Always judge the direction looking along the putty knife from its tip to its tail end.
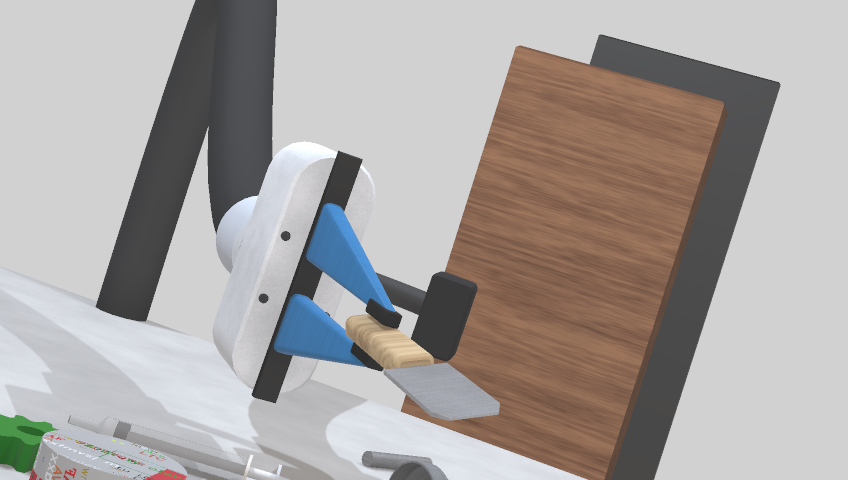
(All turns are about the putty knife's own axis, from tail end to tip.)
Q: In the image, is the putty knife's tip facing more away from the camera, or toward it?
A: toward

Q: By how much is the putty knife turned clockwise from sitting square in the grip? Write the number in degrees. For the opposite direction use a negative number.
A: -21

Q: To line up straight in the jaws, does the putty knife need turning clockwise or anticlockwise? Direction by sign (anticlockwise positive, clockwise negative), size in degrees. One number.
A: -21
